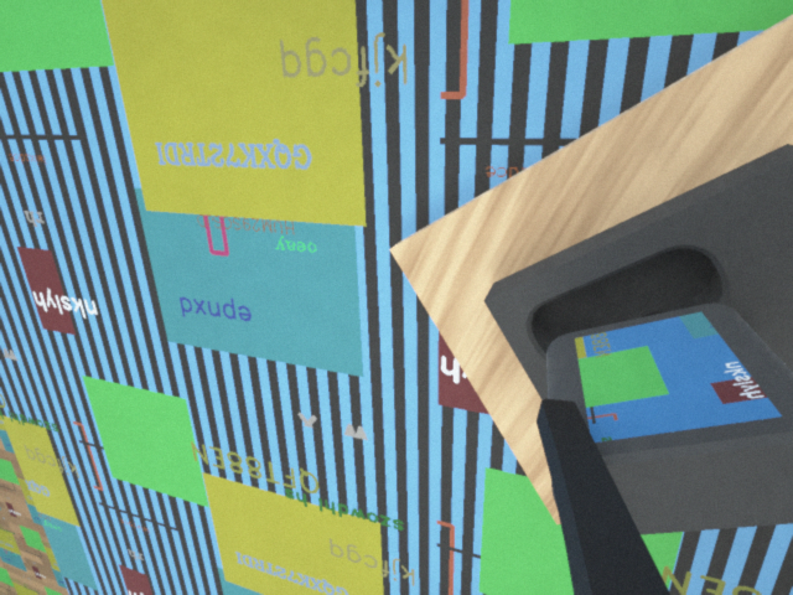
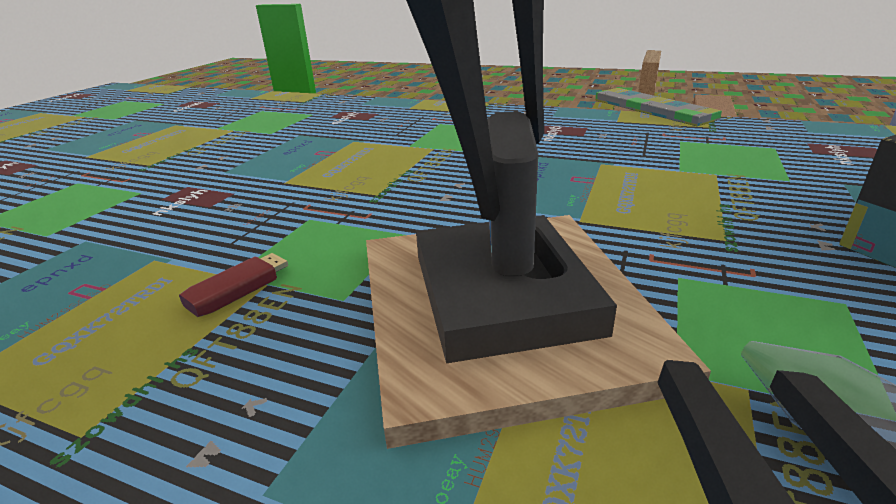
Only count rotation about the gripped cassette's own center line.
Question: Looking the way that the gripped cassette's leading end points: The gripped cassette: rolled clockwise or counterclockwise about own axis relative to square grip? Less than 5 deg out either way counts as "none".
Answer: Counterclockwise

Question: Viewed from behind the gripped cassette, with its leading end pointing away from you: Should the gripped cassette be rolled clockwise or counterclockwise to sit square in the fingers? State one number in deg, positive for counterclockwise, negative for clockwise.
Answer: -26
